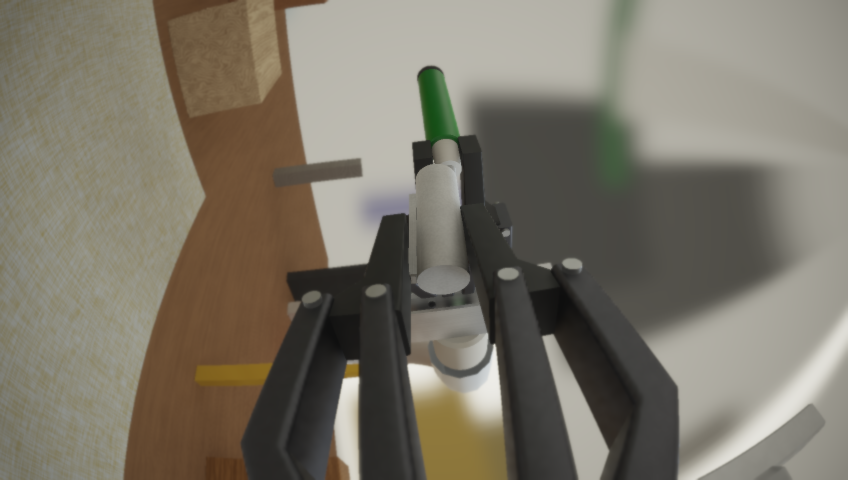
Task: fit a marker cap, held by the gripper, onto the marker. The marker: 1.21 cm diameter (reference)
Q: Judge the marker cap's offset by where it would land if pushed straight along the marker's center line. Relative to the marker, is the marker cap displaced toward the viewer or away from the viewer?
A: Toward the viewer

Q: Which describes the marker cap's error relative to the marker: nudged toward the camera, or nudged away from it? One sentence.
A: It's nudged toward the camera.

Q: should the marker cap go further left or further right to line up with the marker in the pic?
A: further right

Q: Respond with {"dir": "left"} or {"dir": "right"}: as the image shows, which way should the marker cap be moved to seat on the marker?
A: {"dir": "right"}

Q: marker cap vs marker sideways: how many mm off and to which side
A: 6 mm, left

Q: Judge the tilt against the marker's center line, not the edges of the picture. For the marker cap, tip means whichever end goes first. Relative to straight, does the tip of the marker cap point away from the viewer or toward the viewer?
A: away

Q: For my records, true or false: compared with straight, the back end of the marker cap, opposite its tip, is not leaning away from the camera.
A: True

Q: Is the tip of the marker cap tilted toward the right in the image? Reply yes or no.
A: yes

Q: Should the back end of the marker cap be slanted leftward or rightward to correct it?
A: It should be slanted rightward.
